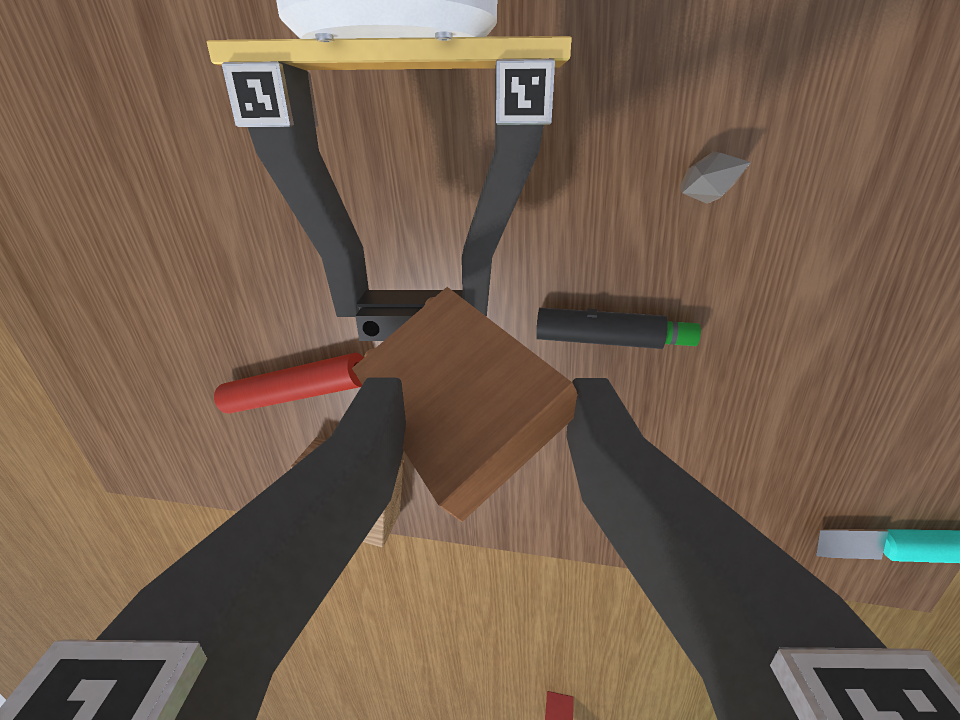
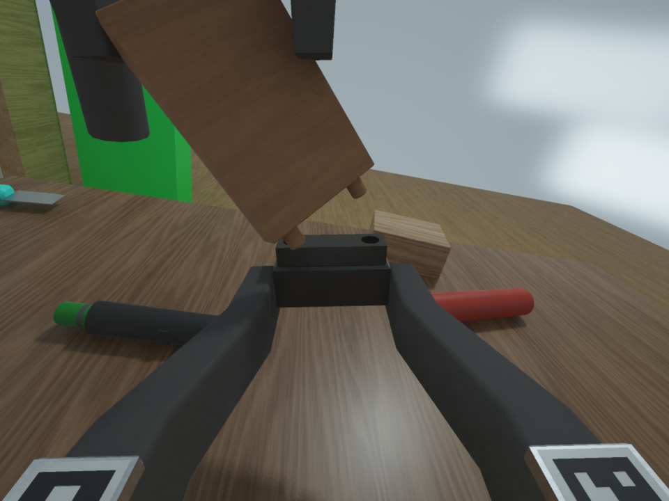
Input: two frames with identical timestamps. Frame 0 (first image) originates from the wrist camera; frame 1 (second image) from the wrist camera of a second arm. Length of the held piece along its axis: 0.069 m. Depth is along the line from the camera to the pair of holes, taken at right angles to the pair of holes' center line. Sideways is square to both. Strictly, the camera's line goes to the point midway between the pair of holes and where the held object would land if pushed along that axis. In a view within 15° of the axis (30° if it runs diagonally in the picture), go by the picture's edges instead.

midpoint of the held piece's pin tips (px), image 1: [401, 329]
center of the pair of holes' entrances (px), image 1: [407, 328]
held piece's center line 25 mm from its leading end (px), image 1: [433, 363]
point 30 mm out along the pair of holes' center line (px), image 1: [392, 369]
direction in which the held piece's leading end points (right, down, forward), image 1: [-0.51, -0.47, 0.72]
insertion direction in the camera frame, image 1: [0.01, -0.48, 0.88]
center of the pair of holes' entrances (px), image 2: [331, 240]
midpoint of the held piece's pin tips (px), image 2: [331, 219]
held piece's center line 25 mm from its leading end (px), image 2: [284, 150]
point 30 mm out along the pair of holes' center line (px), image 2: [329, 150]
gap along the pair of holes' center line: 9.4 mm
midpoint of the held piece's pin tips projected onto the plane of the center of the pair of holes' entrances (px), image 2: [331, 245]
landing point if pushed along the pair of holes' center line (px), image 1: [406, 318]
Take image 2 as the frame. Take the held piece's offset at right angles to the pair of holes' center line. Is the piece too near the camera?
Yes
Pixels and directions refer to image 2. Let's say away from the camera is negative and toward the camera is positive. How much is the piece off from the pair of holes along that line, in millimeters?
+4.2 mm
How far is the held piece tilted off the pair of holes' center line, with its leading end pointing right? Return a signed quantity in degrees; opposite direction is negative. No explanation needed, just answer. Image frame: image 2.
31.6
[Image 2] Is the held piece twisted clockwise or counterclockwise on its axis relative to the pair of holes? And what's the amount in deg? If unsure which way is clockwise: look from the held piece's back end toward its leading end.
30.7° counterclockwise
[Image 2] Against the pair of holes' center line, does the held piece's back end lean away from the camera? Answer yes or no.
yes
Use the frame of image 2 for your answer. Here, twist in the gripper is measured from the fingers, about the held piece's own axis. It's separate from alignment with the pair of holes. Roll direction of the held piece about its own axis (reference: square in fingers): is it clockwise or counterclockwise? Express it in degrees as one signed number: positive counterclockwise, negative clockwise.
29.3
